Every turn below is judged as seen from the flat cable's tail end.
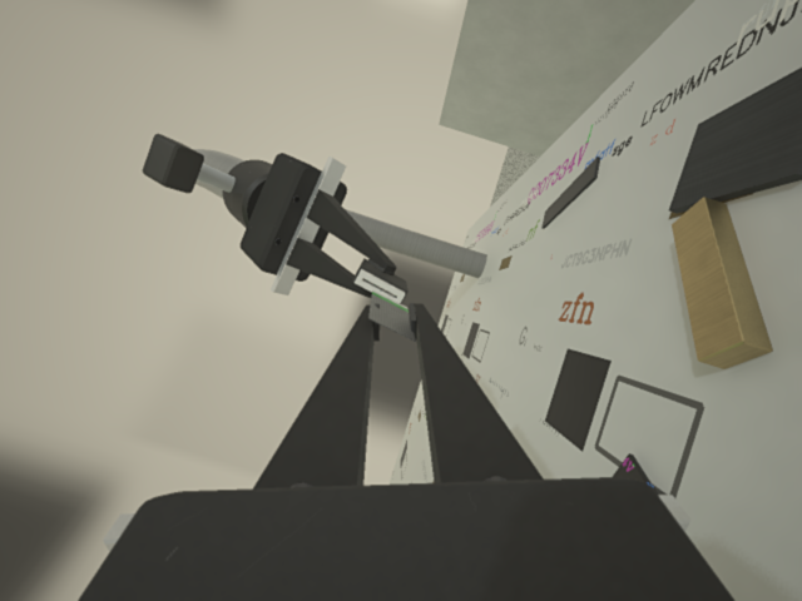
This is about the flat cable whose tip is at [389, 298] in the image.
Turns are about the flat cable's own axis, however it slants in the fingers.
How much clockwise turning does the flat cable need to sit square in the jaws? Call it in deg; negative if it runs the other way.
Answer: -30
